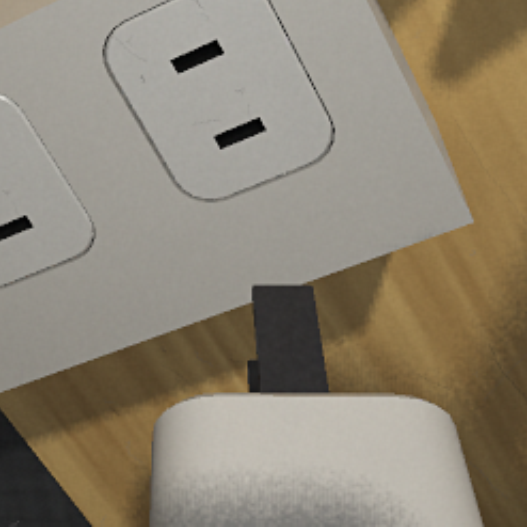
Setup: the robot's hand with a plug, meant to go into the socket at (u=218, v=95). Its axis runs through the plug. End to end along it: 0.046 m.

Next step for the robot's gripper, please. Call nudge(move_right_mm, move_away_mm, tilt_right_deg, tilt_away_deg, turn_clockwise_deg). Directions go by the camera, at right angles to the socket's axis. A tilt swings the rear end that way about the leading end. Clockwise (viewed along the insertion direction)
nudge(-8.5, -13.4, -5, -12, -28)

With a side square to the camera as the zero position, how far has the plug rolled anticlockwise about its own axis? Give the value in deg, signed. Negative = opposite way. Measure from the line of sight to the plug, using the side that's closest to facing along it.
-7
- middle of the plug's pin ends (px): (278, 326)
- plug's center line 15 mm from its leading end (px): (292, 460)
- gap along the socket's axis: 29 mm
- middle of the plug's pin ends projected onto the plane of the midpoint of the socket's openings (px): (276, 185)
